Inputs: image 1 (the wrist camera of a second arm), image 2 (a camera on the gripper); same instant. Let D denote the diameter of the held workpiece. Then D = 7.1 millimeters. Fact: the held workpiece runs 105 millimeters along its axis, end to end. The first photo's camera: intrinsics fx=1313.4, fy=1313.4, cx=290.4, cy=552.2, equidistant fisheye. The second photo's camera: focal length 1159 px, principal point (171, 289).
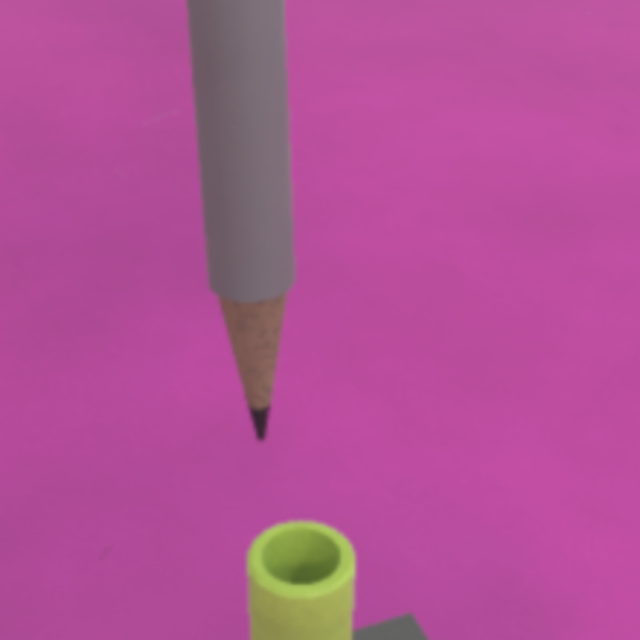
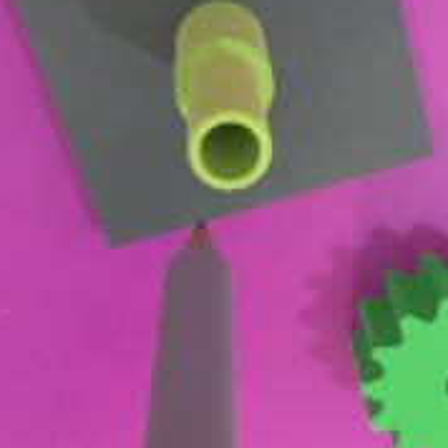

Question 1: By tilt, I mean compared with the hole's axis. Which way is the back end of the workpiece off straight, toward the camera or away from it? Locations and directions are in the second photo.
Toward the camera, by 3.8°.
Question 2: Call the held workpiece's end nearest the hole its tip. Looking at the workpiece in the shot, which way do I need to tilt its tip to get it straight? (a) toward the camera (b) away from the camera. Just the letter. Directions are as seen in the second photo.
a
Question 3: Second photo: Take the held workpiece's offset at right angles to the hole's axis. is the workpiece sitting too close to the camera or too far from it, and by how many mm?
too far from the camera, 2.2 mm
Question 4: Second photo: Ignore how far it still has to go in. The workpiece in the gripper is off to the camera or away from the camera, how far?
Away from the camera, 2.2 mm.
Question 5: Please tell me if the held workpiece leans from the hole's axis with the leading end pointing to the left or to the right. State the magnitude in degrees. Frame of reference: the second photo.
Right, 1.3°
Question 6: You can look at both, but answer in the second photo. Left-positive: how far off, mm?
3.9 mm
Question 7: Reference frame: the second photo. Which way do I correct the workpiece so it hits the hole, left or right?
right
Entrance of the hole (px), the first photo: (301, 556)
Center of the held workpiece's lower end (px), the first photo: (261, 438)
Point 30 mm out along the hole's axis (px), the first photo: (301, 304)
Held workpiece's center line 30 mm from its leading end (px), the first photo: (242, 124)
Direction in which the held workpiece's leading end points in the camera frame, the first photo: [0.03, 0.75, 0.67]
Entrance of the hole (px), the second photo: (229, 151)
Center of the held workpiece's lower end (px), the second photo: (201, 224)
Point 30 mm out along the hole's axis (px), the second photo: (238, 251)
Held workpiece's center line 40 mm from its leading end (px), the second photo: (192, 389)
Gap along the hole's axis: 17.5 mm
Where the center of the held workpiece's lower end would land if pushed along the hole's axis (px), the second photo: (199, 169)
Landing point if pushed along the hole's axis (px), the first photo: (264, 576)
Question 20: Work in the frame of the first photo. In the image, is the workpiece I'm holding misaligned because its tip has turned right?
Yes
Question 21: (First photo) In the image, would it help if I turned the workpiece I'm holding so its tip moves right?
No
